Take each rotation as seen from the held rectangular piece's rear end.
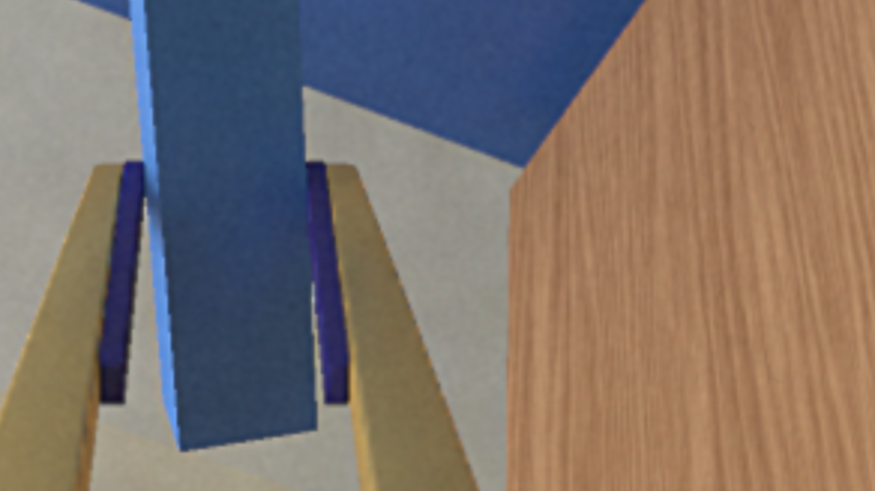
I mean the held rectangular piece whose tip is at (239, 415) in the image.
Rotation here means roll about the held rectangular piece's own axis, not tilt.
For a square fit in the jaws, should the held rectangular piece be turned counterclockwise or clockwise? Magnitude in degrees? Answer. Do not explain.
clockwise, 11 degrees
